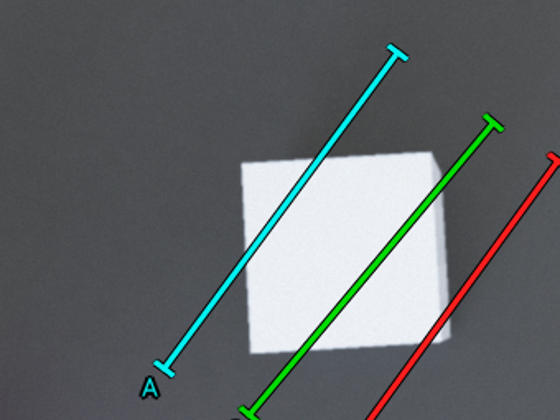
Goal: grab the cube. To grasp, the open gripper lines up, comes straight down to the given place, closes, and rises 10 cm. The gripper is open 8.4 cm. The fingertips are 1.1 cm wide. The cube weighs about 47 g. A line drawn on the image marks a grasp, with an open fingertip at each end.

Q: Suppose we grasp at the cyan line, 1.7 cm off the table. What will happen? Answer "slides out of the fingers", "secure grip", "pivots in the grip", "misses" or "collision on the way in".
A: slides out of the fingers
